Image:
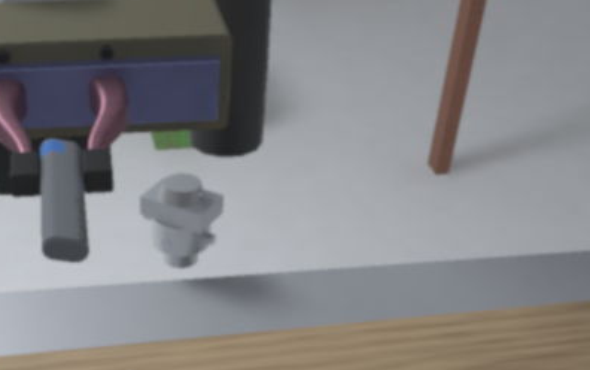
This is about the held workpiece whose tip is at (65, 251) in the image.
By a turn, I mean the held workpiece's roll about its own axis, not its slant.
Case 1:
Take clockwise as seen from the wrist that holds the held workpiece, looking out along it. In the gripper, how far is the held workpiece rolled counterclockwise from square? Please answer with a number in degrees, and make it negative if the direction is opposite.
12.9
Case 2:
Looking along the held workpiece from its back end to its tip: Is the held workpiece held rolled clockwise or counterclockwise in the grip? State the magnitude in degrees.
counterclockwise, 12.9 deg
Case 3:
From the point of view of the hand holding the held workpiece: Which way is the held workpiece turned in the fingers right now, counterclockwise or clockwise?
counterclockwise
